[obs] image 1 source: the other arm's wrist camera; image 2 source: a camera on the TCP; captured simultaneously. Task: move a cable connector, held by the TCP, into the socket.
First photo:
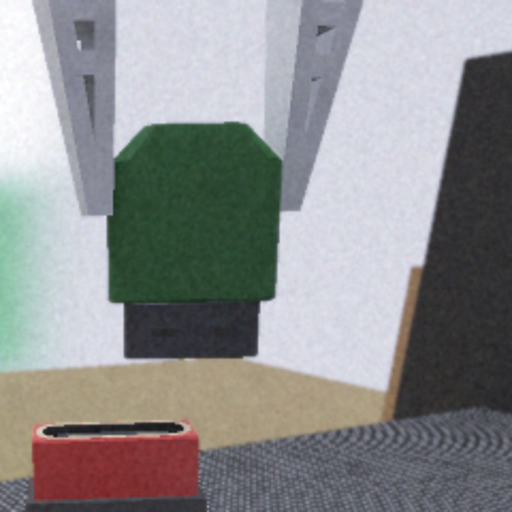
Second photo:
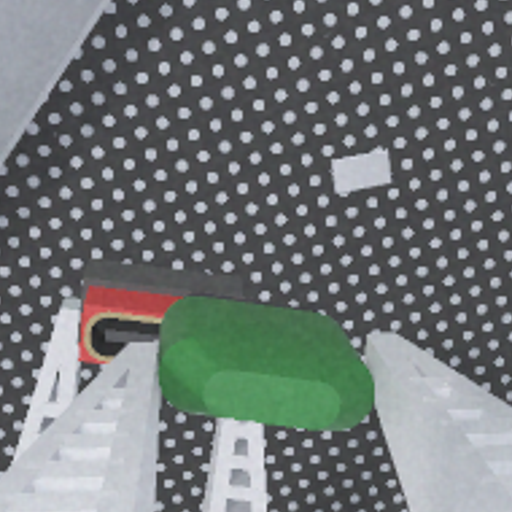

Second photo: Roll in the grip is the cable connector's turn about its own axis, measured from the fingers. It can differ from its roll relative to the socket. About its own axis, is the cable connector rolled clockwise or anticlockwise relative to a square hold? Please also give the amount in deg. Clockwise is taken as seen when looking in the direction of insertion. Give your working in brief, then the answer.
Across its leading end, its midline runs from (178, 310) to (318, 330)
Square in the fingers, that would run from (177, 323) to (319, 317)
So it's rolled about 11° clockwise
Answer: 11 degrees clockwise
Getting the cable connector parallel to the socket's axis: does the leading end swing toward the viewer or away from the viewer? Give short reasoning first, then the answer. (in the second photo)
If it were straight, the cable connector would be seen about 22° from end-on
It's seen about 16° from end-on
Its rear end leans 22 - 16 = 6° toward the viewer, so its leading end points away from the viewer
Answer: Toward
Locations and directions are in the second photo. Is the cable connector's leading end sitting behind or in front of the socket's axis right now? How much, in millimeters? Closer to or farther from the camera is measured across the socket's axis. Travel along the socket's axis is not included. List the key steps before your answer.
The second photo: leading end at (248, 320), socket at (157, 342)
The first photo: leading end at (189, 357), socket at (113, 429)
Let g be the gap along the axis, d the offset away from the second photo's camera, and s the offset to the right in the second photo
s ≈ 16.8 mm
In the second photo it looks -5.4 mm out along the axis: 0.39 g + 0.91 d - 0.11 s = -5.4
In the first photo it looks 13.4 mm out along the axis: 0.96 g - 0.26 d + 0.06 s = 13.4
Solving: g = 10.6 mm, d = -8.5 mm
Answer: 8.5 mm in front
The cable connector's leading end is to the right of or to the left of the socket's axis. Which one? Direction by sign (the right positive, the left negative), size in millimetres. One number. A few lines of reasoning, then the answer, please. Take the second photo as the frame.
Leading end at (248, 320), socket at (157, 342)
Gap along the axis ≈ 10.7 mm
Pushed straight in, it lands at (245, 299)
Its miss has a component of 89.0 px to the right
Scale that way ≈ 5.3 px/mm
Offset = 89.0 / 5.3 = 16.8 mm
Answer: 16.8
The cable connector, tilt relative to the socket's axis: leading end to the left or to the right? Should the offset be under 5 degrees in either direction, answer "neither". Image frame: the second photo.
neither
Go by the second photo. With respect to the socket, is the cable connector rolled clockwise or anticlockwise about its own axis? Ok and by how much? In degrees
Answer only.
1 degree clockwise
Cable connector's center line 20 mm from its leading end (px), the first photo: (192, 245)
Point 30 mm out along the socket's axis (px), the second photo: (150, 415)
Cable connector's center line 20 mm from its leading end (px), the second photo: (258, 355)
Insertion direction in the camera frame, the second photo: [-0.02, -0.36, 0.93]
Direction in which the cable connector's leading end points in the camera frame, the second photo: [-0.04, -0.27, 0.96]
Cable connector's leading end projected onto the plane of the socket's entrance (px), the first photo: (188, 412)
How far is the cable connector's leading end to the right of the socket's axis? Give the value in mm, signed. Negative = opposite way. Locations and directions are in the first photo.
13.9
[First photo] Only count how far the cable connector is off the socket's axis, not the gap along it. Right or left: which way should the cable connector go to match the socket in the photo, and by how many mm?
Left, 13.9 mm
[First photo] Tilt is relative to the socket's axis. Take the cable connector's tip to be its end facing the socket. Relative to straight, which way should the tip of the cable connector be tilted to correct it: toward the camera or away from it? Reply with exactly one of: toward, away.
away
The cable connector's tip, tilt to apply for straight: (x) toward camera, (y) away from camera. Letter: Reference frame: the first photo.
y
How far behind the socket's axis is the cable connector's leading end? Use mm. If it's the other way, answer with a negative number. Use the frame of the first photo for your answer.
12.6
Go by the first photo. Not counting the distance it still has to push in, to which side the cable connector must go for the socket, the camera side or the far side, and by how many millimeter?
To the camera side, 12.6 mm.
